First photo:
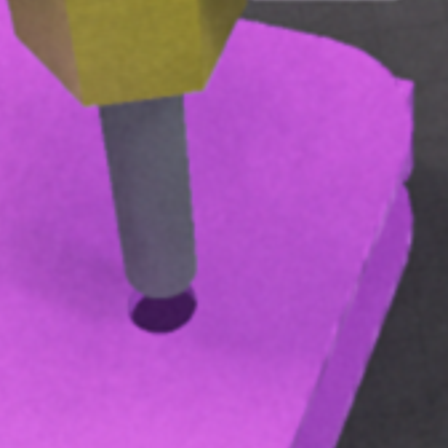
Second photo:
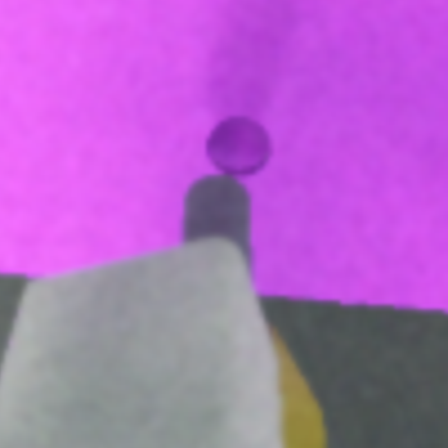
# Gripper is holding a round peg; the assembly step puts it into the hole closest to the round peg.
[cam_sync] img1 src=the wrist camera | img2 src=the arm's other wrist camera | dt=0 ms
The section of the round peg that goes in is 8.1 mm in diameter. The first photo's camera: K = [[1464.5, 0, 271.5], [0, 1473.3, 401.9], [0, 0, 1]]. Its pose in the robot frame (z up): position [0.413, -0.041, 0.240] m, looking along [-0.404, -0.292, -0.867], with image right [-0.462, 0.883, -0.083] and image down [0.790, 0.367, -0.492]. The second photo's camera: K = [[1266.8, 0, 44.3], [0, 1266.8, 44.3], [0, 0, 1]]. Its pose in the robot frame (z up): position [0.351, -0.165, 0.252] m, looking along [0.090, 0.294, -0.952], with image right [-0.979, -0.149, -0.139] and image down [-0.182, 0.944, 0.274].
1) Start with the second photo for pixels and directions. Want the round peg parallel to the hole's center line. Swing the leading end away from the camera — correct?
Yes

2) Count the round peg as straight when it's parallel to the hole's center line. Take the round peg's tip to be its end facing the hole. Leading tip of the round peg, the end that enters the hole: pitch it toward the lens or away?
Away

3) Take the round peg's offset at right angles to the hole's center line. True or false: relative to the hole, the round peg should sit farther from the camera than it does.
False

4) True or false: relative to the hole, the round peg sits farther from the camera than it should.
True
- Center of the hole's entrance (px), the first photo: (162, 304)
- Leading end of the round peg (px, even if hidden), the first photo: (161, 269)
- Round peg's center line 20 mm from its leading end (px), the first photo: (147, 158)
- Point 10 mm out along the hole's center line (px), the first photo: (149, 255)
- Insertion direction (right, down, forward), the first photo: [0.08, 0.49, 0.87]
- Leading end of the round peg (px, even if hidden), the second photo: (217, 201)
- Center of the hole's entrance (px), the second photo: (238, 147)
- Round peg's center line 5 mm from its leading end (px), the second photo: (216, 221)
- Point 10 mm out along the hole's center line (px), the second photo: (239, 175)
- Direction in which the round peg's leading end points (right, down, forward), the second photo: [0.14, -0.36, 0.92]
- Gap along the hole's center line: 12 mm
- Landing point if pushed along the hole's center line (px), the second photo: (218, 165)
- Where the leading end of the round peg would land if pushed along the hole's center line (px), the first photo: (176, 326)

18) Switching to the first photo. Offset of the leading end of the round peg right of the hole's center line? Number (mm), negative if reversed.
1

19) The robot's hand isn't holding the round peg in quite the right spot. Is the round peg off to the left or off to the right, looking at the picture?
It's off to the right.
